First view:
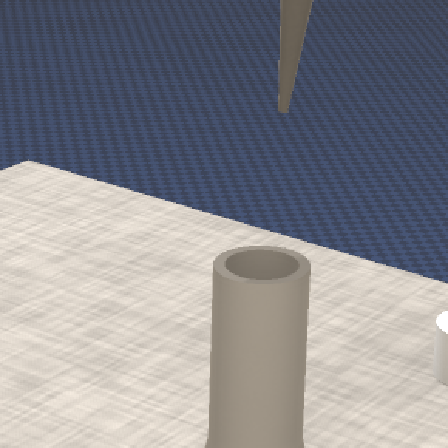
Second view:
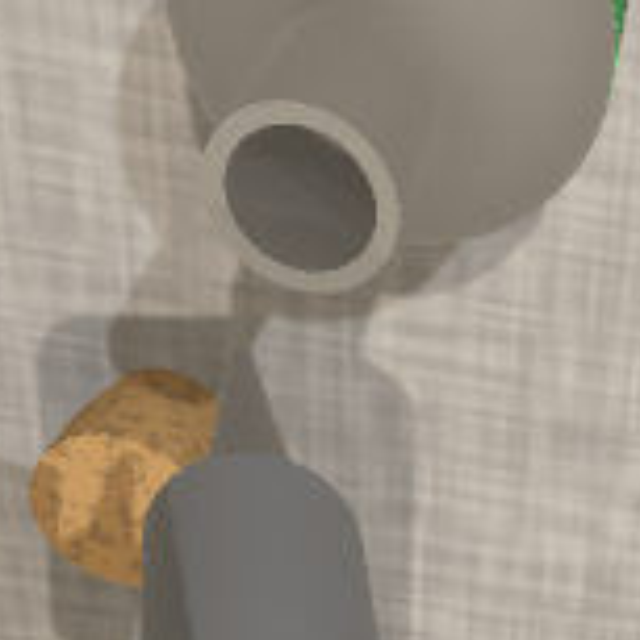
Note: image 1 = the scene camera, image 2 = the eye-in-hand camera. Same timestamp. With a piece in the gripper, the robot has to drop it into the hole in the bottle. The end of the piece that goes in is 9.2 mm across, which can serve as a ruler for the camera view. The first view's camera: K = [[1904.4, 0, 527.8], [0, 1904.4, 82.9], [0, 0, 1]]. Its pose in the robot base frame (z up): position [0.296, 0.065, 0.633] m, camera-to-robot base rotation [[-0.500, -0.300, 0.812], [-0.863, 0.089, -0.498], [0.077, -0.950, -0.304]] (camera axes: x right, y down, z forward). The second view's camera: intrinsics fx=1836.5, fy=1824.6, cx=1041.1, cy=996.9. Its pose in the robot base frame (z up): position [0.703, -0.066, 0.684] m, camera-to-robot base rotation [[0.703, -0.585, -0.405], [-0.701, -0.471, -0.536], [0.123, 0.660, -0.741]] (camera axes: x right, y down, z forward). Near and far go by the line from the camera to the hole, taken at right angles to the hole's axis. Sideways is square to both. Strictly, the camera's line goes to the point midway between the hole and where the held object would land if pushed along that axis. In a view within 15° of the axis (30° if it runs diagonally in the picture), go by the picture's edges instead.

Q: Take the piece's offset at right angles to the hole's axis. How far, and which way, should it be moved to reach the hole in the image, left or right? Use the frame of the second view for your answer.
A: 1.7 mm left

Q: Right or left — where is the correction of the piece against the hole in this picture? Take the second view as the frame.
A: Left

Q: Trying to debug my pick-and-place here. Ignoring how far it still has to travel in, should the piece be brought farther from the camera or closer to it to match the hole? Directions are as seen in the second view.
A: Closer

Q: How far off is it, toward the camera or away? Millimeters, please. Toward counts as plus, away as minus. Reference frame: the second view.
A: -2.9 mm
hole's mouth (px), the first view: (262, 264)
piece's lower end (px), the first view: (282, 111)
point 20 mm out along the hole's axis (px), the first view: (265, 170)
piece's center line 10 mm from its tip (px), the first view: (289, 60)
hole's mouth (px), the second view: (301, 200)
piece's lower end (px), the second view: (242, 357)
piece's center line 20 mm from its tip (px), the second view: (248, 448)
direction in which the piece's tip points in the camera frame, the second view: [-0.33, -0.63, 0.70]
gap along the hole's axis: 32.9 mm
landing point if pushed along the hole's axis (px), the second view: (305, 232)
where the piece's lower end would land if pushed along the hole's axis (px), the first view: (276, 268)
